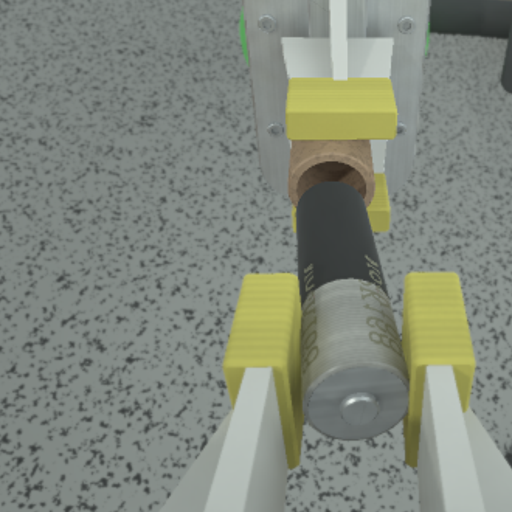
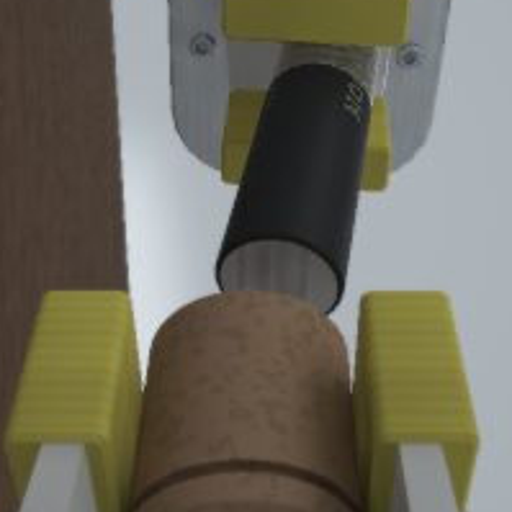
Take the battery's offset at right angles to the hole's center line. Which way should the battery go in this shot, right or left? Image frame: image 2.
It should go left.

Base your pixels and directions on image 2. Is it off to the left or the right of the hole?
right

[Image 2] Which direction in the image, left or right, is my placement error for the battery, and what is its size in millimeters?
Right, 3 mm

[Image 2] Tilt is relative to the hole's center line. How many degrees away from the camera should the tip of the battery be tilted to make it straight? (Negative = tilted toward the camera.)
-3.7°

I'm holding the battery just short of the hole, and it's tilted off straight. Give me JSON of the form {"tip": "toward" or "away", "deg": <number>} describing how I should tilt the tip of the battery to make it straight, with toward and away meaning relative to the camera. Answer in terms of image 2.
{"tip": "toward", "deg": 3.7}

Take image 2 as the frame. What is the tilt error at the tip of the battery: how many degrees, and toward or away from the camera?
3.7° away from the camera

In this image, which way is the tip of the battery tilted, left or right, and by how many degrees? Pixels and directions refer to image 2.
Left, 9.6 degrees
